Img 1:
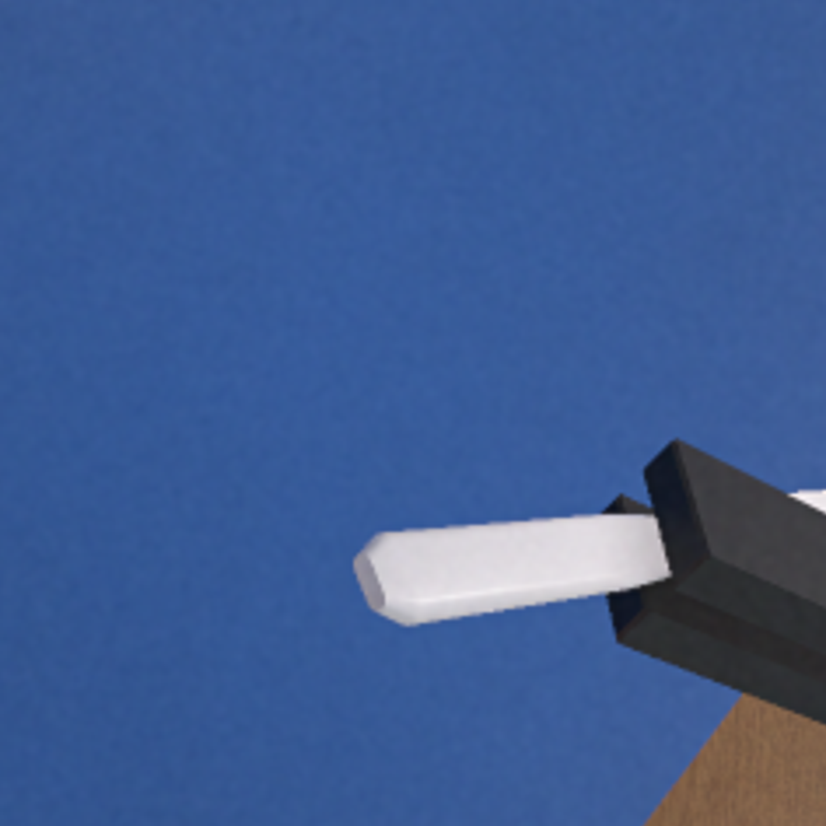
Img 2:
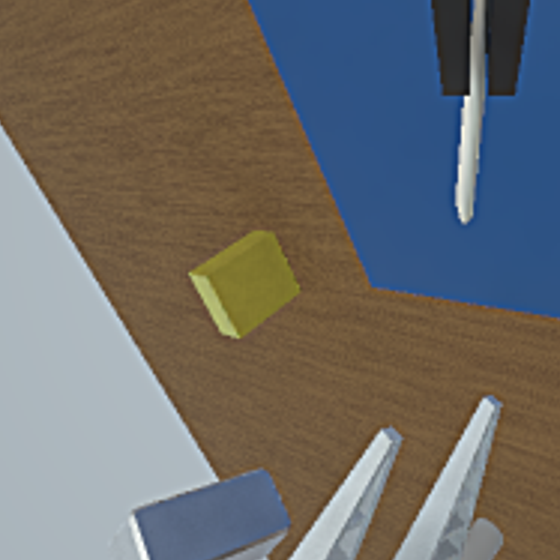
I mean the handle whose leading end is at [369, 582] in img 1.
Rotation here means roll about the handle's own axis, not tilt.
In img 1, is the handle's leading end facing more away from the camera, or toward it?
toward
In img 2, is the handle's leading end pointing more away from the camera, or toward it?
away
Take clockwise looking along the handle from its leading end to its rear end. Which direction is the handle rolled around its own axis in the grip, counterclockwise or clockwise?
clockwise
